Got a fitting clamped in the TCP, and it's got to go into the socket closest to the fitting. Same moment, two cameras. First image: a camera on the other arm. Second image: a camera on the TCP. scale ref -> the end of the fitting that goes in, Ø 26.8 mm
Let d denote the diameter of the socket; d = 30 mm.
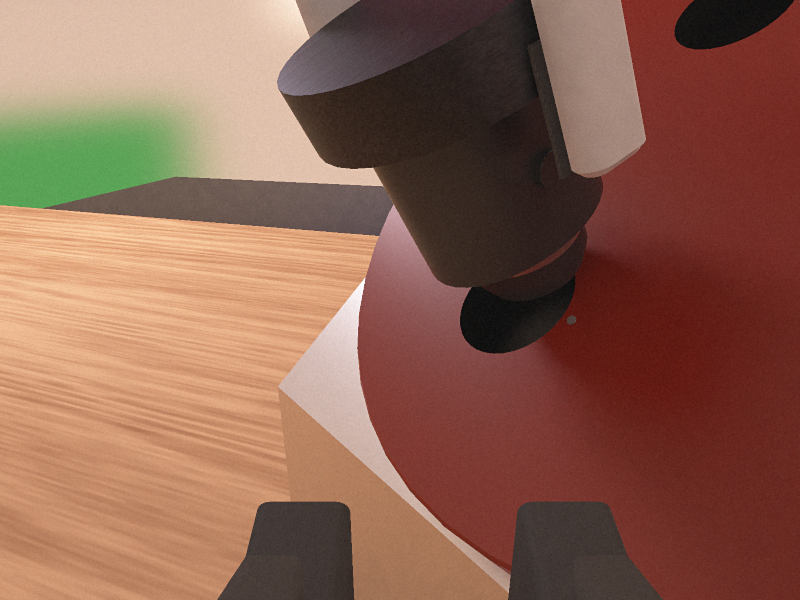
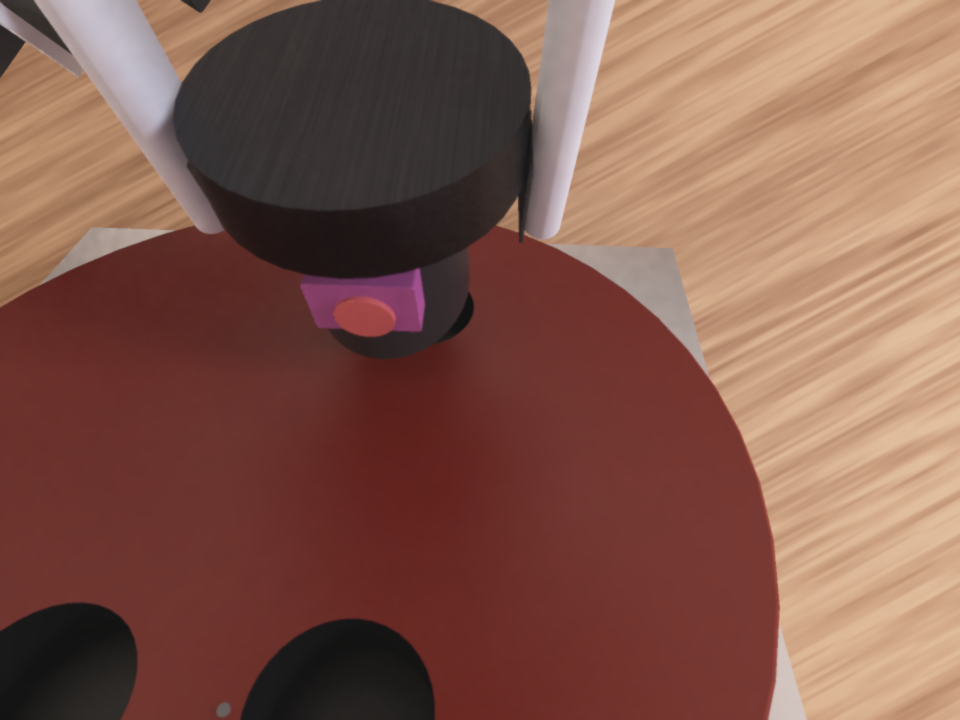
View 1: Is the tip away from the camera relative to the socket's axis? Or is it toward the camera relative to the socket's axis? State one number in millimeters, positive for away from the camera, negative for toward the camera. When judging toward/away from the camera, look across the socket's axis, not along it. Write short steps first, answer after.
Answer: View 1: tip at [535, 267], socket at [515, 298]
View 2: tip at [402, 315], socket at [417, 307]
Let g be the gap along the axis, d the offset away from view 1's camera, and s the offset to the right in view 1
s ≈ 8.1 mm
In view 1 it looks 2.7 mm out along the axis: 0.75 g + 0.67 d - 0.02 s = 2.7
In view 2 it looks -1.9 mm out along the axis: 0.76 g - 0.36 d - 0.55 s = -1.9
Solving: g = 3.5 mm, d = 0.3 mm
Answer: 0.3

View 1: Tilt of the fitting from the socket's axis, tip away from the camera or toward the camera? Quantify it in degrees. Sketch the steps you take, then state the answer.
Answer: If it were straight, the fitting would be seen about 49° from end-on
It's seen about 54° from end-on
Its back end leans 54 - 49 = 5° away from the camera, so its tip points toward the camera
Answer: toward, 5 degrees
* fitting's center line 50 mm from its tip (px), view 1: [446, 70]
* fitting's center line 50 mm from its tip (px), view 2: [368, 152]
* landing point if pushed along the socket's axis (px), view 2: [403, 326]
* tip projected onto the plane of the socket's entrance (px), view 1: [542, 276]

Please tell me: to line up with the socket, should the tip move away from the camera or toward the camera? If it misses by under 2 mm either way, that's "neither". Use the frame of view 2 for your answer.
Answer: away

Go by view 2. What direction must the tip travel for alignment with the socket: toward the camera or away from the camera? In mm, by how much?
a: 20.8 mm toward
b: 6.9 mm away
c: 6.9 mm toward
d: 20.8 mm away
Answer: b
